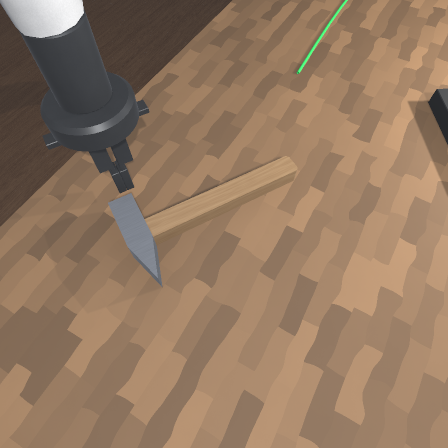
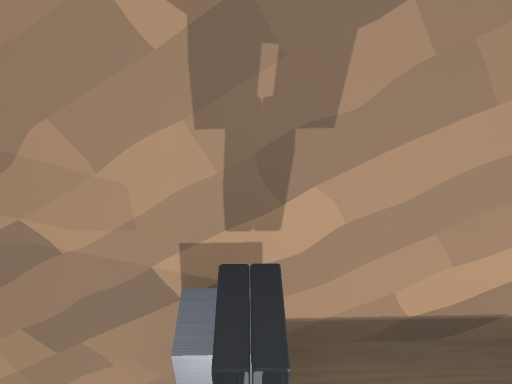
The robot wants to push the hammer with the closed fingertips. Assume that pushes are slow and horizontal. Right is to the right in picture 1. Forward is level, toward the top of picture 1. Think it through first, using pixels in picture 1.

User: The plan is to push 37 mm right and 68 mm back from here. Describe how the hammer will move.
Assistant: Center of mass: (146, 229)
Path: (124, 185) to (150, 238)
The line of the push goes through the center of mass.
That leaves almost no lever to turn it.
Answer: It slides along with almost no turn.
